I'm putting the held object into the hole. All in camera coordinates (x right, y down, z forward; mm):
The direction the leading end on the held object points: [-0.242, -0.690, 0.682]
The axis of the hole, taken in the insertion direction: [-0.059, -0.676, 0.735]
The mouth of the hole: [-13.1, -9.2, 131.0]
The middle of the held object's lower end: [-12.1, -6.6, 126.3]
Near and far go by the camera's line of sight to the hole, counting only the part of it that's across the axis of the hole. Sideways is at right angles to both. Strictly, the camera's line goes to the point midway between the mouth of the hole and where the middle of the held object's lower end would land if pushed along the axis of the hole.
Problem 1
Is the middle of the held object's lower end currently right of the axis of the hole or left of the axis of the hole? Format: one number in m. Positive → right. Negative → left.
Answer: 0.0007

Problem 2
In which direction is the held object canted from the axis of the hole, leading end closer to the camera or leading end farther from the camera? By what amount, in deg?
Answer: 2 degrees closer

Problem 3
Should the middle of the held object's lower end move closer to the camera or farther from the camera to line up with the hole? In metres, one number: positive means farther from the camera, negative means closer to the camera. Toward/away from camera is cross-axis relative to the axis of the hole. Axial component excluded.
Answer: 0.0013

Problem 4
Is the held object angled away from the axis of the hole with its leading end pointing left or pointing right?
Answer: Left
